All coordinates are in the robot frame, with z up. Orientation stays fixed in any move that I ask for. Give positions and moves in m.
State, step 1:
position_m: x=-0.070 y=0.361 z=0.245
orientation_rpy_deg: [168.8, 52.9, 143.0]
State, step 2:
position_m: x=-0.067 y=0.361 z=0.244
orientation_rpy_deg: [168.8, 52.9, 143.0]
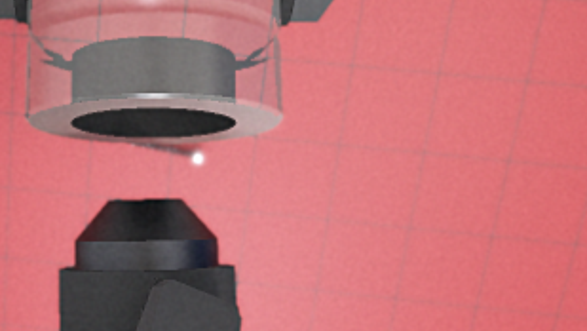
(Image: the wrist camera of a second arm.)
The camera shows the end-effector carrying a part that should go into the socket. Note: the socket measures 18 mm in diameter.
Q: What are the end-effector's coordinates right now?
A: x=-0.067 y=0.361 z=0.244

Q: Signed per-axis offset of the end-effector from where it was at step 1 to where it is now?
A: x=0.003 y=0.000 z=-0.001

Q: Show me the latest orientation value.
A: [168.8, 52.9, 143.0]

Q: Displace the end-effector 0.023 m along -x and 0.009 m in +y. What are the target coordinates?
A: x=-0.090 y=0.370 z=0.244
